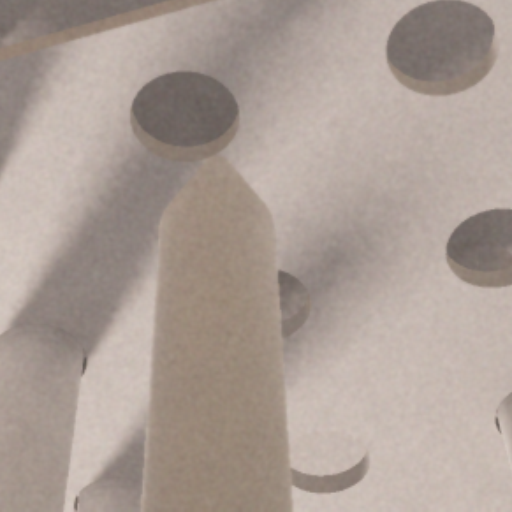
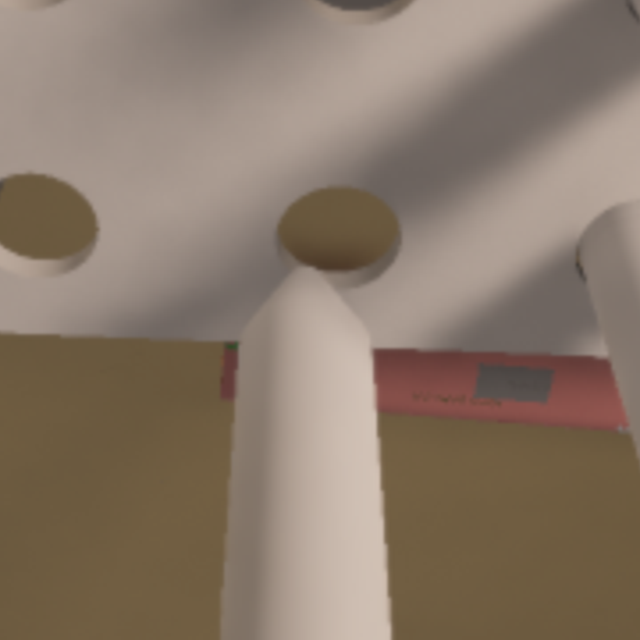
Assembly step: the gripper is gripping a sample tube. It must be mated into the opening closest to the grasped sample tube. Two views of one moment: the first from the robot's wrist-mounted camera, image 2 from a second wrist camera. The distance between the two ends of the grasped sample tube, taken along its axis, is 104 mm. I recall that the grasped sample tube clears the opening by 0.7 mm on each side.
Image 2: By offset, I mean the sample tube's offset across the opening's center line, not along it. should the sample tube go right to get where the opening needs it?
yes

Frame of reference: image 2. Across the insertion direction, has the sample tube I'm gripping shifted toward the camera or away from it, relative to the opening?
It has shifted toward the camera.

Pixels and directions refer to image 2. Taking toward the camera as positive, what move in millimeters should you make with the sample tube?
-2 mm
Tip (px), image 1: [217, 166]
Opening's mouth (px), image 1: [184, 117]
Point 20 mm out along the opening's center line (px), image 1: [181, 195]
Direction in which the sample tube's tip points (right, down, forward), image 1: [0.00, -0.47, 0.88]
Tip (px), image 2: [305, 278]
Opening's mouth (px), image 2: [338, 239]
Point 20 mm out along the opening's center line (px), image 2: [341, 329]
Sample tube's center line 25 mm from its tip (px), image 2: [305, 408]
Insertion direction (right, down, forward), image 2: [0.00, -0.47, 0.88]
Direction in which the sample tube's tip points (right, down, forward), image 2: [0.00, -0.47, 0.88]
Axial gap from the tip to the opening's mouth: 12 mm
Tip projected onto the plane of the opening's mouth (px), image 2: [305, 225]
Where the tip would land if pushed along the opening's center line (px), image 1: [217, 120]
